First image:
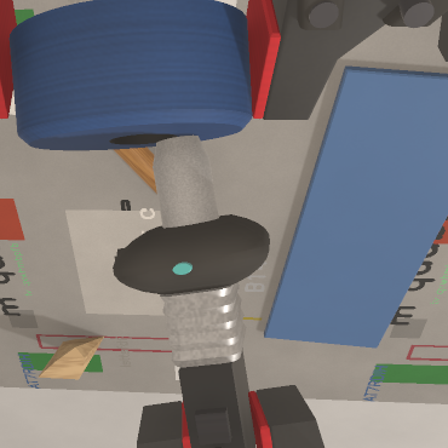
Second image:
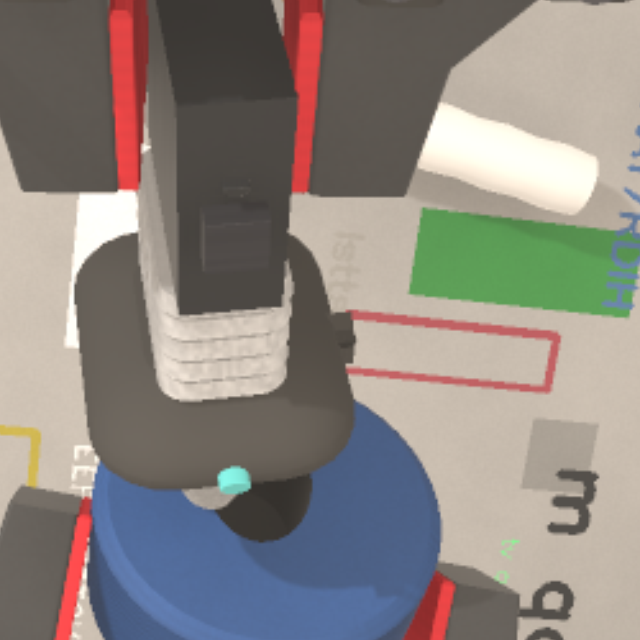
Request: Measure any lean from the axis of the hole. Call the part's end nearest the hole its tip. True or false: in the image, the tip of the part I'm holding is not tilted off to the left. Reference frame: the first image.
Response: False
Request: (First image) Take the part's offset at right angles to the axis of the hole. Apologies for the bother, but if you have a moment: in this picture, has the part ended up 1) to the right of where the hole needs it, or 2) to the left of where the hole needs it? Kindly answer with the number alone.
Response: 1
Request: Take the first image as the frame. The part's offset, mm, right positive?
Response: 7 mm
